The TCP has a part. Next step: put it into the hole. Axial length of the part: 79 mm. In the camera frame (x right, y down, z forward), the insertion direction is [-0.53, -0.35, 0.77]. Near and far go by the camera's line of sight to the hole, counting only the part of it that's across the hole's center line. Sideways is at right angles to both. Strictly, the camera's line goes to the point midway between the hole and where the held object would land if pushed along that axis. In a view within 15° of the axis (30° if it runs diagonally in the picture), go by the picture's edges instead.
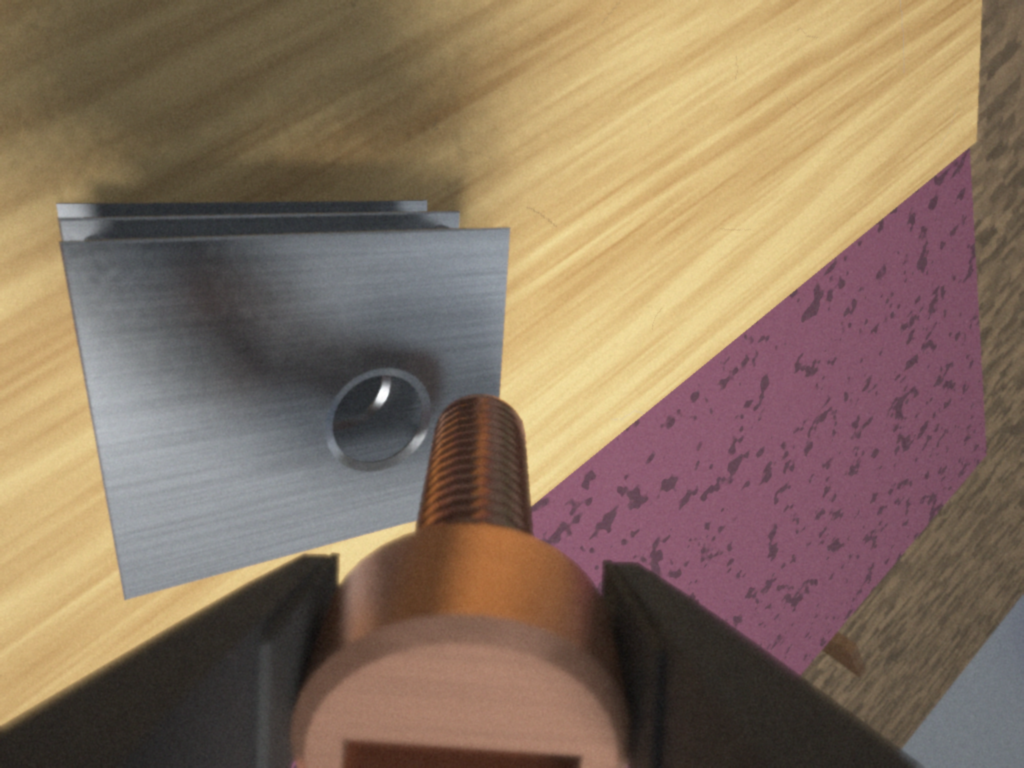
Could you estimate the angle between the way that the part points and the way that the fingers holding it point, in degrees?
21°

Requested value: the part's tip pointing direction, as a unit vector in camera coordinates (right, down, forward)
[-0.02, -0.39, 0.92]

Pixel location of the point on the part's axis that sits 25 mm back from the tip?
(476, 496)

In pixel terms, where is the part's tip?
(479, 433)

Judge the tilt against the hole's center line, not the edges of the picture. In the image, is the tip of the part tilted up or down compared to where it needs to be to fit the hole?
up

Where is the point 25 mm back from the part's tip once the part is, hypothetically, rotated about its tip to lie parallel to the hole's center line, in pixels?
(545, 487)

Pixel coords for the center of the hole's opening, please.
(380, 421)

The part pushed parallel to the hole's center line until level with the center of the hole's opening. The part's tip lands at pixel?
(450, 409)

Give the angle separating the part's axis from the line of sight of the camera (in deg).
27°

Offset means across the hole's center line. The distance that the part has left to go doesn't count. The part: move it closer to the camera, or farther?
Closer

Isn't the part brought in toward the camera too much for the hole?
No

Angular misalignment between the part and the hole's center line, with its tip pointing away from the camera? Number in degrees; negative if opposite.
21

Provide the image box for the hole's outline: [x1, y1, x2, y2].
[333, 376, 423, 464]

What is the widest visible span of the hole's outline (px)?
97 px

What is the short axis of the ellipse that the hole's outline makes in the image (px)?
80 px

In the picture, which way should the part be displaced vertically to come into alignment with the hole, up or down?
Down

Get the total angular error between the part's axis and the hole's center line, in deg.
31°
